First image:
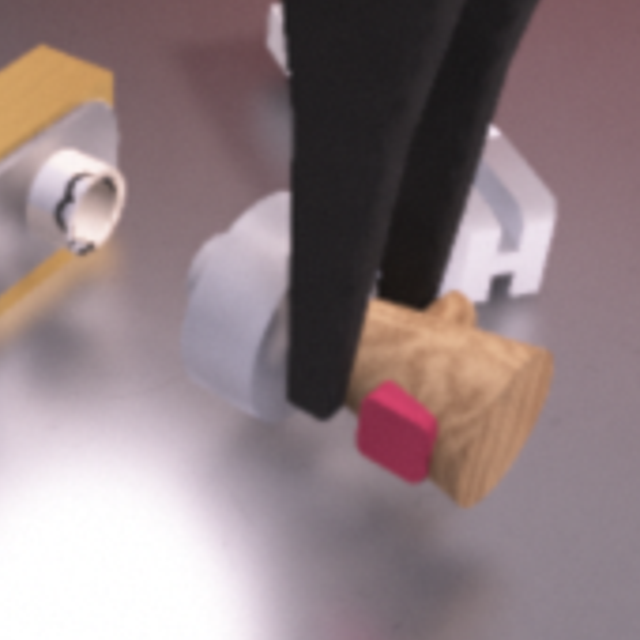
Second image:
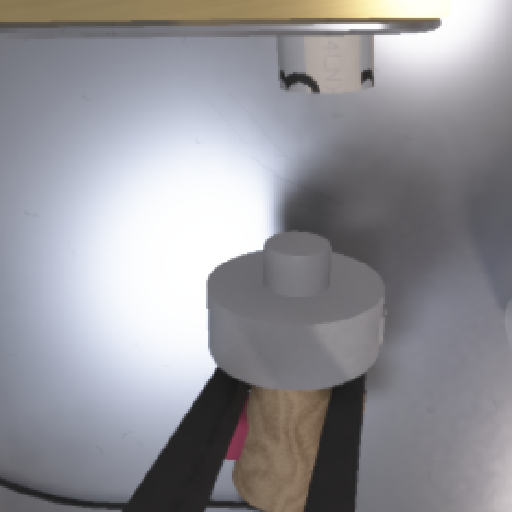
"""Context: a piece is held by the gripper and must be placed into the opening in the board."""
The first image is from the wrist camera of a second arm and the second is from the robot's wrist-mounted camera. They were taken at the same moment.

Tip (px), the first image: (209, 268)
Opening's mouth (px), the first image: (96, 211)
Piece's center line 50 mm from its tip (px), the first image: (459, 404)
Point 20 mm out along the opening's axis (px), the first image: (186, 252)
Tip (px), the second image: (297, 243)
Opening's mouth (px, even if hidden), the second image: (327, 86)
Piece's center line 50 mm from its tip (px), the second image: (292, 443)
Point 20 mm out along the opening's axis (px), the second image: (330, 192)
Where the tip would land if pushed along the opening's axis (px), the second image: (288, 90)
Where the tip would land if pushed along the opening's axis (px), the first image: (75, 207)
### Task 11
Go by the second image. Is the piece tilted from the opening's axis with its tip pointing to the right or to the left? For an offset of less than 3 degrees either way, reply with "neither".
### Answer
Right
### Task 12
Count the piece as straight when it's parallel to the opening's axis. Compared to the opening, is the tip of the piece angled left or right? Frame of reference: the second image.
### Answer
Right.
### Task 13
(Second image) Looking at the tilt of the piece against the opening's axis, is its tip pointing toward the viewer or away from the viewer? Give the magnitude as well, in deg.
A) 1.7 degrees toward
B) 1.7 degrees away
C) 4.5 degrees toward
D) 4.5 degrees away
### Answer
A
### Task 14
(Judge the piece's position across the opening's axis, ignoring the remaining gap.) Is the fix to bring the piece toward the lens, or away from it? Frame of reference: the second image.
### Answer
Away from the lens, 3.6 mm.
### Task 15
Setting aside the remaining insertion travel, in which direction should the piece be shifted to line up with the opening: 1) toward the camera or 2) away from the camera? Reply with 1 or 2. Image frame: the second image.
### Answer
2
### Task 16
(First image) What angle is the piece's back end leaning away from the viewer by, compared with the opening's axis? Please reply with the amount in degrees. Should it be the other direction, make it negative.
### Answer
-2.9
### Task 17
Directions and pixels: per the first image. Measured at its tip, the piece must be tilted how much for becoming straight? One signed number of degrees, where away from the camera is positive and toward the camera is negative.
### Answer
-2.9°
